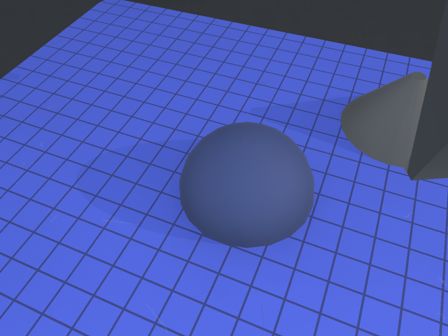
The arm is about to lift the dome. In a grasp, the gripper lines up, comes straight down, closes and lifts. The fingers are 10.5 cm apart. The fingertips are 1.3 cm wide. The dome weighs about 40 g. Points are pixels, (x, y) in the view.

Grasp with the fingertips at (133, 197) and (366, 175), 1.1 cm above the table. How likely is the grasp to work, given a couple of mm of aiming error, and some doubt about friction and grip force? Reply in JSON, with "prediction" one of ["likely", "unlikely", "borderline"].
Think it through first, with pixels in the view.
Way in: clear.
The fingers overlap it by 2.1 cm from their tips.
Width at the pads: 5.8 cm
Once gripped, the pads press on it about 20° from head-on.
Weight: about 40 g
Center of mass: (246, 172), 0.7 cm horizontally from the middle of where it's gripped
The pads can hold that.
Answer: {"prediction": "likely"}
